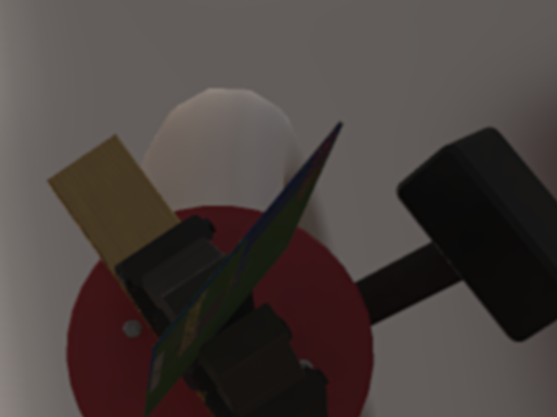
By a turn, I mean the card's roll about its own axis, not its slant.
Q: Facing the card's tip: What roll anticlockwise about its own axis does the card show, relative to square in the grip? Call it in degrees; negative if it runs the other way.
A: 17

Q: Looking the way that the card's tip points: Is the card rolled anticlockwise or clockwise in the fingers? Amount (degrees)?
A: 17 degrees clockwise
